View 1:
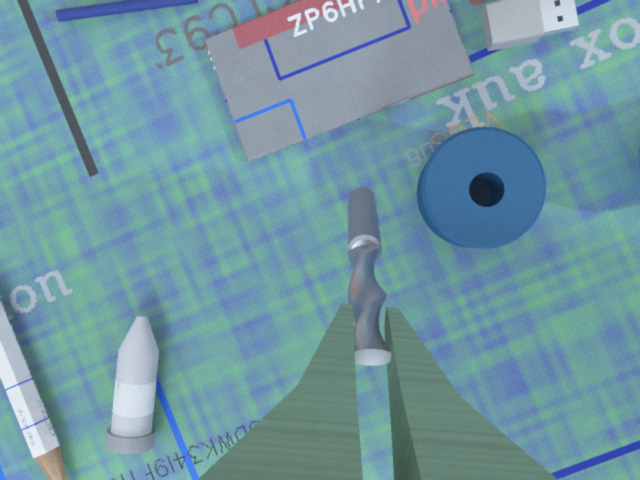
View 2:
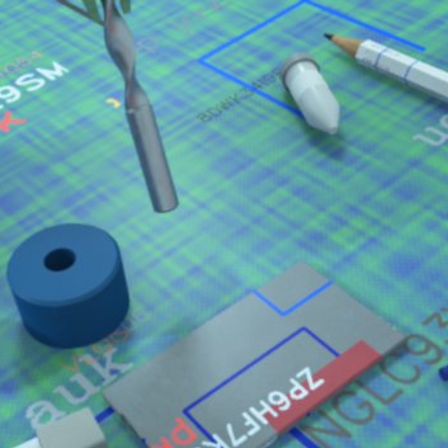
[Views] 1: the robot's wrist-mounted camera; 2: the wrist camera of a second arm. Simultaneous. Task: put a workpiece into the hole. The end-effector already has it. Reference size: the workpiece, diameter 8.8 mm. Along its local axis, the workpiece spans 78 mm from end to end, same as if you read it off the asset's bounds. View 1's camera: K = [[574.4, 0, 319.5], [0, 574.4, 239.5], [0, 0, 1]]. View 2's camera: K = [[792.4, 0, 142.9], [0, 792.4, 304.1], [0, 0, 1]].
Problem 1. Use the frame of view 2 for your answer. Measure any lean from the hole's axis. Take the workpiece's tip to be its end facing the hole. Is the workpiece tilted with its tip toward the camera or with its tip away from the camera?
It's tilted 26° with its tip toward the camera.

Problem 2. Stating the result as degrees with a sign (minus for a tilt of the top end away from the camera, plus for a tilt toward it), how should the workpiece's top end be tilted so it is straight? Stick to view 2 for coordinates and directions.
+26°

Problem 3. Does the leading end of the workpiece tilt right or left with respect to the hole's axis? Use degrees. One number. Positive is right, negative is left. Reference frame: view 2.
5

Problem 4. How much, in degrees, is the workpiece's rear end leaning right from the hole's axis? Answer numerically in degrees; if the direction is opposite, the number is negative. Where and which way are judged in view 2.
-5

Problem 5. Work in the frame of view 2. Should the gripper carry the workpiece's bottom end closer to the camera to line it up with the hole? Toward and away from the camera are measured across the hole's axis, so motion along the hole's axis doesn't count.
yes

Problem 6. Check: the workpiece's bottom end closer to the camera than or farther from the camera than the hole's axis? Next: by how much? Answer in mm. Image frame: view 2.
7.3 mm farther

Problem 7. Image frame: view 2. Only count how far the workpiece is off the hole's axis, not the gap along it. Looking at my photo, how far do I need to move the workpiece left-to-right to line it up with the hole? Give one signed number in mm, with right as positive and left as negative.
-38.1 mm

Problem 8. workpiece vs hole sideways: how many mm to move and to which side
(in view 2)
38.1 mm, left
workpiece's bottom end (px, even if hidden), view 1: (361, 199)
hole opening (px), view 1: (486, 189)
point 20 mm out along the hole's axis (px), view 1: (500, 183)
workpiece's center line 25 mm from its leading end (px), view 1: (363, 234)
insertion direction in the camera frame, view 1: [0.10, 0.00, 1.00]
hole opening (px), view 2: (59, 259)
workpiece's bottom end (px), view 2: (167, 209)
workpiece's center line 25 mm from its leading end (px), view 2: (146, 136)
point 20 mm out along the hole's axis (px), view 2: (46, 214)
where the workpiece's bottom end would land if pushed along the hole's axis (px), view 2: (168, 221)
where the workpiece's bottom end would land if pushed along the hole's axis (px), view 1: (362, 200)
